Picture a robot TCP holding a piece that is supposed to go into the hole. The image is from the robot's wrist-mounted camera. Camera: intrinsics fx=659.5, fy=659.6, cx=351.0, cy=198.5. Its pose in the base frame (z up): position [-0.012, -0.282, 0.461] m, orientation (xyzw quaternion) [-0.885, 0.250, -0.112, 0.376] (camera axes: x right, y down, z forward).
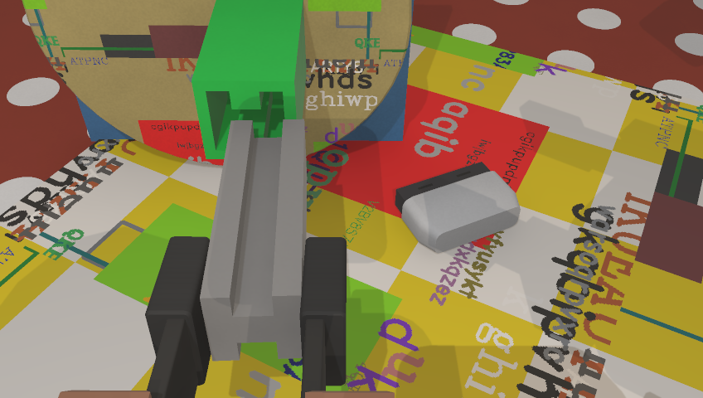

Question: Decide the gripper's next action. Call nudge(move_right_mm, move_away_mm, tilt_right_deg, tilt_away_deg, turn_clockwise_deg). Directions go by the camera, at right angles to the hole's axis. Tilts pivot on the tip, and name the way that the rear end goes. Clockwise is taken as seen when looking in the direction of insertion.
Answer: nudge(-6.7, -6.6, -1, 5, 0)
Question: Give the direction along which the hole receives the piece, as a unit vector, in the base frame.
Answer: [0.53, 0.85, 0.00]
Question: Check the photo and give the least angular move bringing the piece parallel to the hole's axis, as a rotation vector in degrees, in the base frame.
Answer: [4, -2, -2]
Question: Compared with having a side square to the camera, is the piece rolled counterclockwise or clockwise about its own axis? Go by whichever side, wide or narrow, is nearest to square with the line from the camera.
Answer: Counterclockwise
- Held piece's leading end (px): (270, 149)
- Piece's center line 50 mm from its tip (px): (258, 294)
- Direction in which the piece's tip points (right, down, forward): [-0.05, -0.63, 0.77]
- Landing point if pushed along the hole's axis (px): (270, 146)
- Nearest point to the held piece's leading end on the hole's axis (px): (247, 125)
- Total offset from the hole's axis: 9.4 mm
